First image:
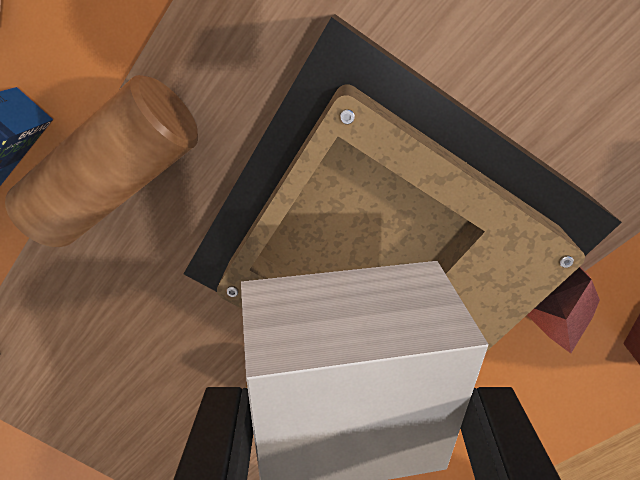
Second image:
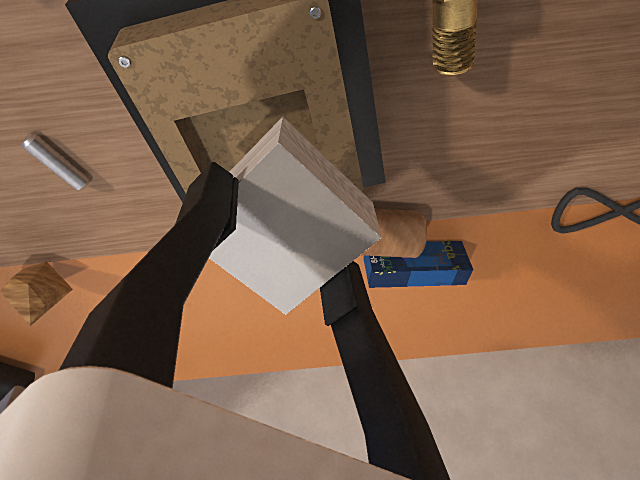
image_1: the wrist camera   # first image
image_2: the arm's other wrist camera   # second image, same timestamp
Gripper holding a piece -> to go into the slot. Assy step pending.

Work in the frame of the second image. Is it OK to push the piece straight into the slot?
No. Swing the piece's rear end 5° right and 15° to the far side, pivoting on its leading end. Roll it 32° clockwise, as seen from its rear end. Move the piece 11.8 mm left and 2.8 mm to the far side. Then guide it straight in.
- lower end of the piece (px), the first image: (338, 338)
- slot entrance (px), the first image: (362, 251)
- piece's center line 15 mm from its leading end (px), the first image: (350, 381)
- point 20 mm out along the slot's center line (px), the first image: (363, 283)
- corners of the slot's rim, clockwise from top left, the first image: (337, 136), (485, 231), (381, 343), (249, 270)
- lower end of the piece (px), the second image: (286, 202)
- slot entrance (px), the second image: (258, 158)
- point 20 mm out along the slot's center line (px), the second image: (258, 185)
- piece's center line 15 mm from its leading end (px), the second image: (284, 219)
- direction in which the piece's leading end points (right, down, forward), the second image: [-0.02, -0.52, 0.86]
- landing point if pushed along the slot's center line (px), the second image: (283, 153)
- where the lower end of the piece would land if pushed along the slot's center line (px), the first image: (341, 275)
